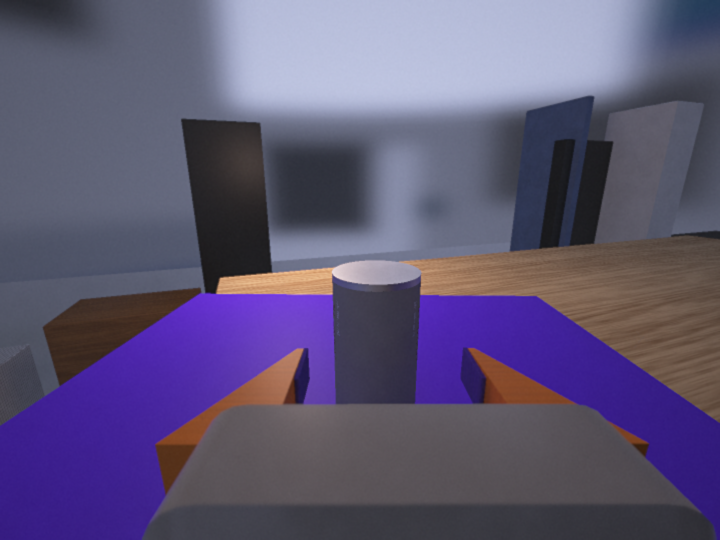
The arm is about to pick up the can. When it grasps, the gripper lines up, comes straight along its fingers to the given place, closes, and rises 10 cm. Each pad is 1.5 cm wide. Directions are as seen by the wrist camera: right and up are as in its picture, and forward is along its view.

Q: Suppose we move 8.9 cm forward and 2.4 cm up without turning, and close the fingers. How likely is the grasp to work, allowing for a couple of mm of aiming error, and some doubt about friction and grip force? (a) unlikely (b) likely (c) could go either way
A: c
